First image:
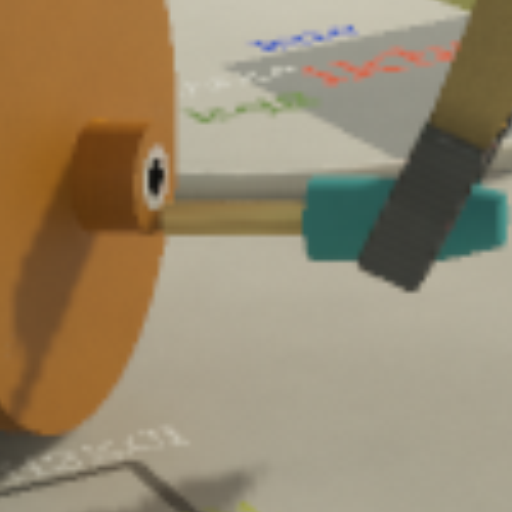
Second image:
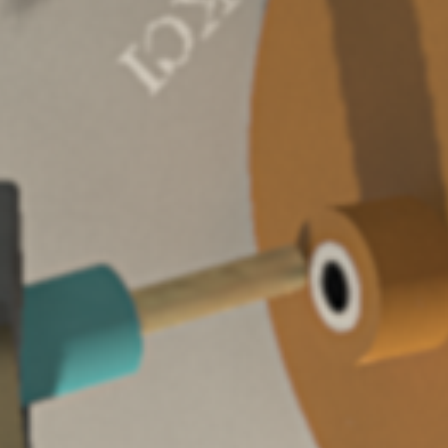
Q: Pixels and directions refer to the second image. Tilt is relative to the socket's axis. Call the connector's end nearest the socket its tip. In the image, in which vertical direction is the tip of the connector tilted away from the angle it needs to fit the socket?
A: Up
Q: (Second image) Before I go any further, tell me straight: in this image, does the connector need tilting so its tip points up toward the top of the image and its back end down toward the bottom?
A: No
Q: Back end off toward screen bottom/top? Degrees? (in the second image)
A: Toward screen bottom, 5.4°
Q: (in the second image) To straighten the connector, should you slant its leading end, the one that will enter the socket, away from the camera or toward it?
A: away
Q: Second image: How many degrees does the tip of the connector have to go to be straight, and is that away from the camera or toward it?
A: 2.9°, away from the camera
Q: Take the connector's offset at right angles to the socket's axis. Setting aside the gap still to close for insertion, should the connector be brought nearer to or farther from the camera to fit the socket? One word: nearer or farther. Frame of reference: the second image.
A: nearer
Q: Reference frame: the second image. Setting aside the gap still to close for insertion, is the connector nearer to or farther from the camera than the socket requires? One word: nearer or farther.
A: farther
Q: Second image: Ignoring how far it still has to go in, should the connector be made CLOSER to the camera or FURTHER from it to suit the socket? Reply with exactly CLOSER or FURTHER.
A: CLOSER
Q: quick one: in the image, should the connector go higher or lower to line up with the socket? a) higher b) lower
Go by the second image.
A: b
